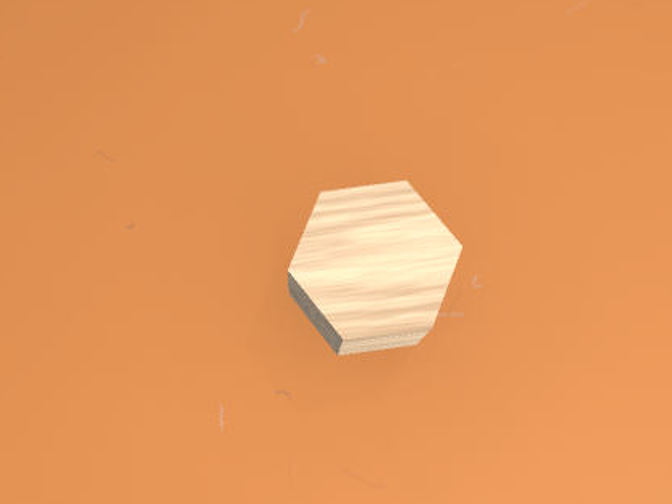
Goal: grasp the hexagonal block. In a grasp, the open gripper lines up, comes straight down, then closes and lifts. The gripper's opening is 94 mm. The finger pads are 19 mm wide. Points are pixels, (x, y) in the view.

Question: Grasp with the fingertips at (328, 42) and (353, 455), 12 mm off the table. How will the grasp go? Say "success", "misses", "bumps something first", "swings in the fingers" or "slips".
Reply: success
